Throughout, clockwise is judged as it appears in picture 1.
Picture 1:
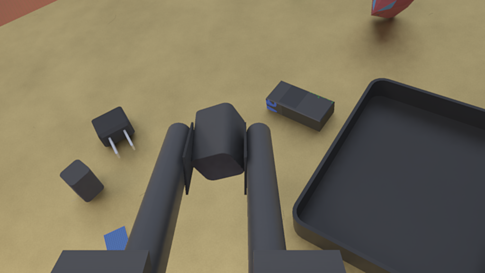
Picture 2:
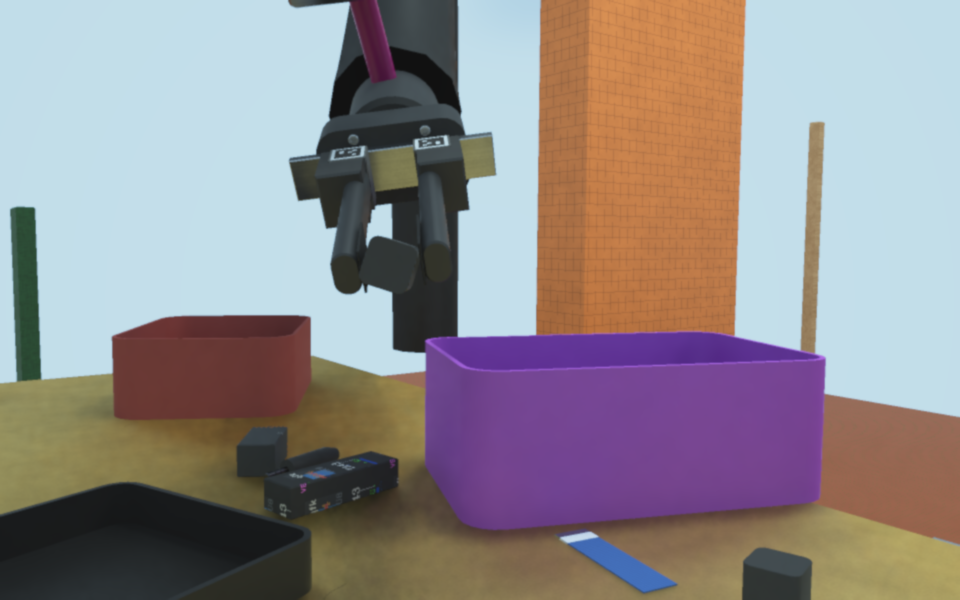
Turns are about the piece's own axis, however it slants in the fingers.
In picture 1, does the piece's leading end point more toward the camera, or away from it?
Away
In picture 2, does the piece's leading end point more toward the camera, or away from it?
Toward
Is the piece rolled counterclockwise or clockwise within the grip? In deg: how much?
Counterclockwise, 25.5°
